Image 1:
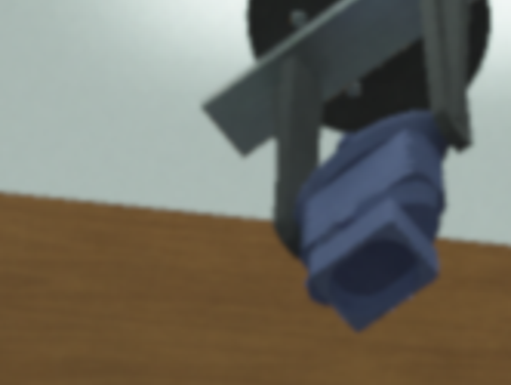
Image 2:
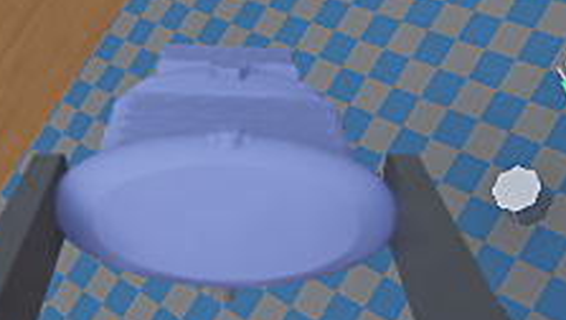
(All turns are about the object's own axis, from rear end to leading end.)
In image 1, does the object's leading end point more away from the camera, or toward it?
Toward
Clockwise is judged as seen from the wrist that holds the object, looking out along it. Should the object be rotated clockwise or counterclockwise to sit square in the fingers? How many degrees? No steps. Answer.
Counterclockwise, 2°
